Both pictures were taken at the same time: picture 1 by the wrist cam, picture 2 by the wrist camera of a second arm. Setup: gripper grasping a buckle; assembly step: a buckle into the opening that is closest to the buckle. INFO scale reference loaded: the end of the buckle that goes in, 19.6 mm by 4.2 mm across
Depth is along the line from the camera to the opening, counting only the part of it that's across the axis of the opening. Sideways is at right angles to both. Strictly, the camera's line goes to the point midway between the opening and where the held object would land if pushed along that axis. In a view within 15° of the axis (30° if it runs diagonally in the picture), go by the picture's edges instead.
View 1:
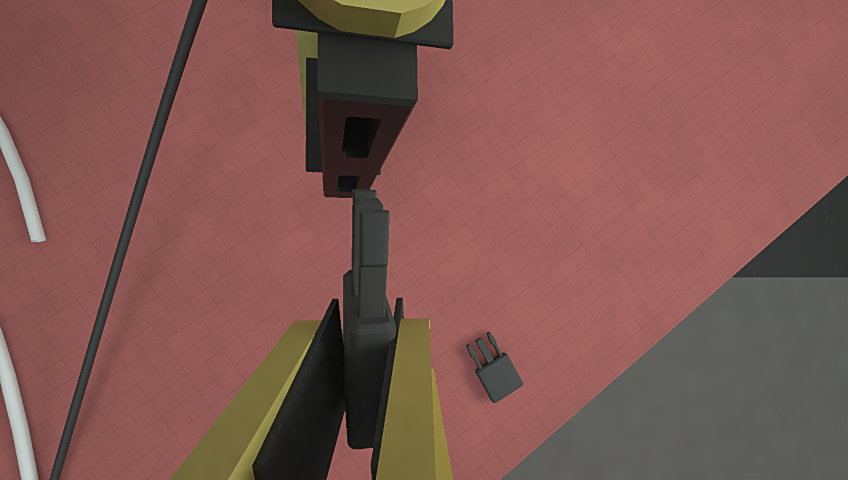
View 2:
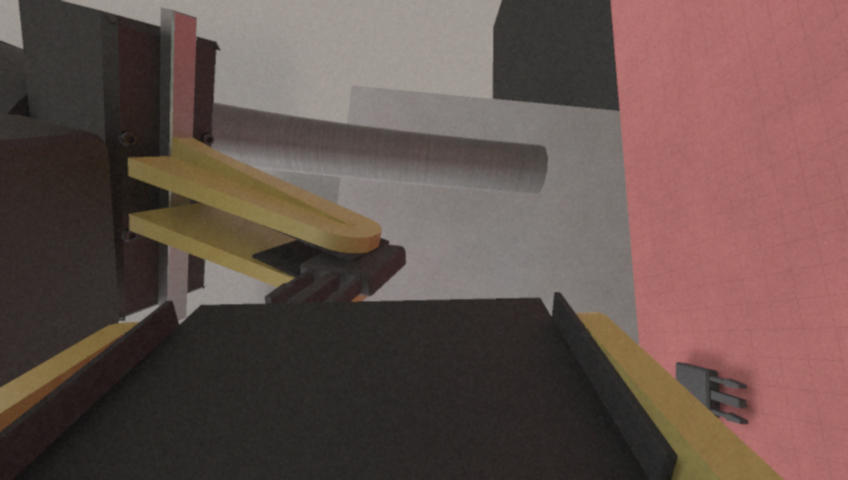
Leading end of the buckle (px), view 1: (368, 199)
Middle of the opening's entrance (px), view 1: (358, 140)
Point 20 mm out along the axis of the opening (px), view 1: (359, 262)
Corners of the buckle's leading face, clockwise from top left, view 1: (352, 189), (375, 189), (390, 213), (360, 212)
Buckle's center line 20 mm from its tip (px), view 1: (365, 310)
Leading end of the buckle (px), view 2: (294, 309)
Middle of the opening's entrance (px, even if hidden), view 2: (282, 326)
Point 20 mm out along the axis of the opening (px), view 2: (308, 284)
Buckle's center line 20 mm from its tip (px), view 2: (341, 275)
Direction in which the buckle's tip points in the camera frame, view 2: [-0.37, 0.32, -0.87]
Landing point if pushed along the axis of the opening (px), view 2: (280, 333)
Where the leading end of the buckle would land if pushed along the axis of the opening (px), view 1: (368, 140)
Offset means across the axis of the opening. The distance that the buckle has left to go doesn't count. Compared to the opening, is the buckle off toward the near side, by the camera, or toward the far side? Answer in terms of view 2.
Toward the far side, 1.7 mm.
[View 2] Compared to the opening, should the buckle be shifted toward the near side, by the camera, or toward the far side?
Toward the near side, 1.7 mm.
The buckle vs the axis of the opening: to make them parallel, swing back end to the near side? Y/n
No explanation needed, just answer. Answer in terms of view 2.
No
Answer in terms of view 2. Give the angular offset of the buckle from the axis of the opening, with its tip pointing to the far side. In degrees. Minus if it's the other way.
+12
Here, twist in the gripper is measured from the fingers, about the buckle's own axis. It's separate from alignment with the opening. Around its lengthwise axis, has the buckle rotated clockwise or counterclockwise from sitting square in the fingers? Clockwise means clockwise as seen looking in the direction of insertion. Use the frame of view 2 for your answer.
Clockwise
